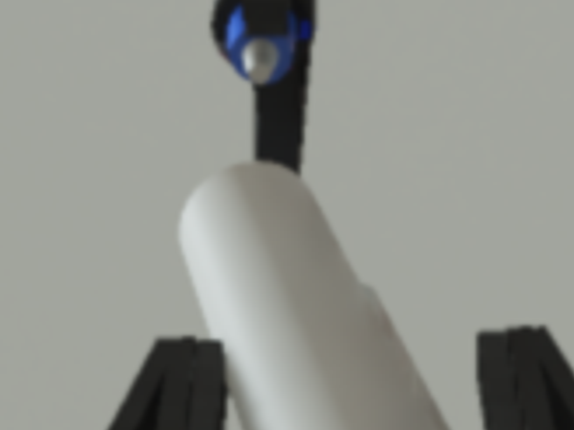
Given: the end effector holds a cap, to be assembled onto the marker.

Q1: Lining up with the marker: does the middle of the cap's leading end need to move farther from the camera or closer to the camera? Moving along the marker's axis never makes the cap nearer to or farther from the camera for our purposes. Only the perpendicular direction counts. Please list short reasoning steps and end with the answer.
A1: Leading end at [249, 225], marker at [259, 73]
Gap along the axis ≈ 28.4 mm
Pushed straight on, it lands at [260, 95]
Its miss has a component of 21.6 px farther from the camera
Scale that way ≈ 8.68 px/mm
Offset = 21.6 / 8.68 = 2.5 mm
Answer: Closer

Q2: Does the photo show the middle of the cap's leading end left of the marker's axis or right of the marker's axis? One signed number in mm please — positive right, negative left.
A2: 0.3

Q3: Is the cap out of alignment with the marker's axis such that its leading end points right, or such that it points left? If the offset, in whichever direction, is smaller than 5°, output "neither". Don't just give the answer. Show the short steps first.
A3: Leading end at [249, 225]
30 mm back along its center line: [327, 406]
If it were straight, that would be at [232, 424]
The difference has a component of 92.4 px right
At about 13.74 px/mm, that's 92.4 / 13.74 = 6.7 mm
Its back end leans asin(6.7 / 30) = 13° that way, so its leading end points left
Answer: Left

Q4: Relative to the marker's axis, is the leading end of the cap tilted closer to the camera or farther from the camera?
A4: Farther
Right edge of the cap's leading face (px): [318, 223]
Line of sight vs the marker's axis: 23°
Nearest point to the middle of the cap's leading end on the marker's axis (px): [247, 200]
